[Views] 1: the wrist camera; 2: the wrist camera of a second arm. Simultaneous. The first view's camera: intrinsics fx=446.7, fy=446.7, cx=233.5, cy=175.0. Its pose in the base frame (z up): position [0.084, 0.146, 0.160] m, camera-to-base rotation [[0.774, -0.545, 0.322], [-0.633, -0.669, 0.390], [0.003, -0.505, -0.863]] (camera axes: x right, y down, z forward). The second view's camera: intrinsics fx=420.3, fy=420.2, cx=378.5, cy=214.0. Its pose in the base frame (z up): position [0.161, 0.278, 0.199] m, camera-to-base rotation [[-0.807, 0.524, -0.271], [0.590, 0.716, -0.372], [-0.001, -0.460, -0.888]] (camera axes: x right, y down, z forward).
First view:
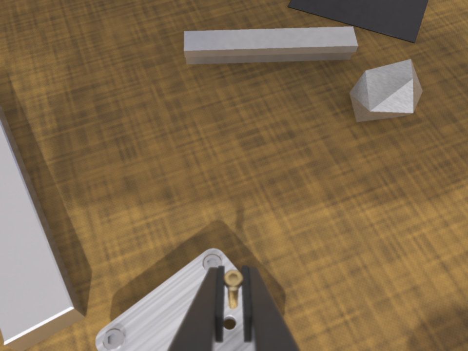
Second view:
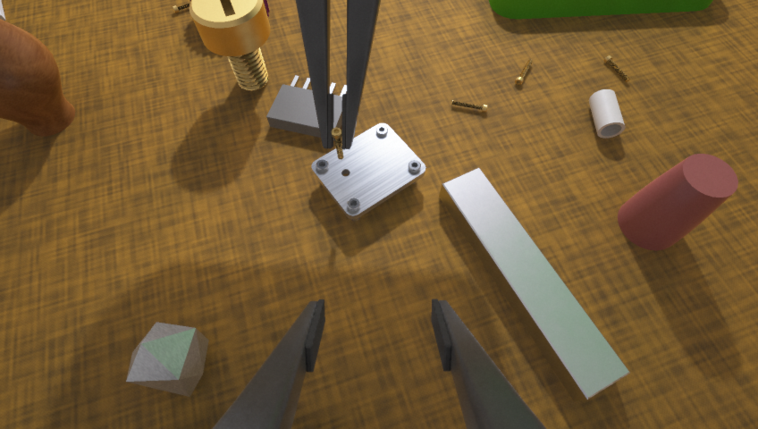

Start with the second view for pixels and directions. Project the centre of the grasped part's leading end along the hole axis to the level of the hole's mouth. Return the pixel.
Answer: [343, 175]

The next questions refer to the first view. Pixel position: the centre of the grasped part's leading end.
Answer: [232, 304]

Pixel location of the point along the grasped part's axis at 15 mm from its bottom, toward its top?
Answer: [233, 286]

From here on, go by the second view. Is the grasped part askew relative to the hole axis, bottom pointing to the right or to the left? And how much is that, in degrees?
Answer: 1° right

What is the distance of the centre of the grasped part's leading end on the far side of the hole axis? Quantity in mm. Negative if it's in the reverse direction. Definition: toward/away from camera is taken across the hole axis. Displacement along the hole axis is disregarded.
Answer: -1

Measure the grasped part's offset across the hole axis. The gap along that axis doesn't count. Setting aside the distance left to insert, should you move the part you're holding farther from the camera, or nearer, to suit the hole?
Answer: Farther

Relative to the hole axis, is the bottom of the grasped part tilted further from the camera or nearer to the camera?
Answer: further

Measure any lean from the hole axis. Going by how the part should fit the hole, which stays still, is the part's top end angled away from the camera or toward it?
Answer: The top end is angled 3 degrees toward the camera.

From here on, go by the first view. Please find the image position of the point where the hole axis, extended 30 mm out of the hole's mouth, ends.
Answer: [228, 297]

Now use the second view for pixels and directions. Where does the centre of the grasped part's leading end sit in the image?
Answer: [340, 157]

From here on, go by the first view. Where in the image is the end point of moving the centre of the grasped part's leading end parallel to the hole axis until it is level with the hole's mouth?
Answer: [232, 317]

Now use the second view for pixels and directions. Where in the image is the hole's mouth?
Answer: [345, 172]

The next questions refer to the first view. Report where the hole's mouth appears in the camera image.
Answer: [229, 322]

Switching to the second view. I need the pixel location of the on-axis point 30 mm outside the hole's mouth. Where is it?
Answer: [341, 136]

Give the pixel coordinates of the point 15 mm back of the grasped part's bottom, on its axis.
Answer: [337, 139]
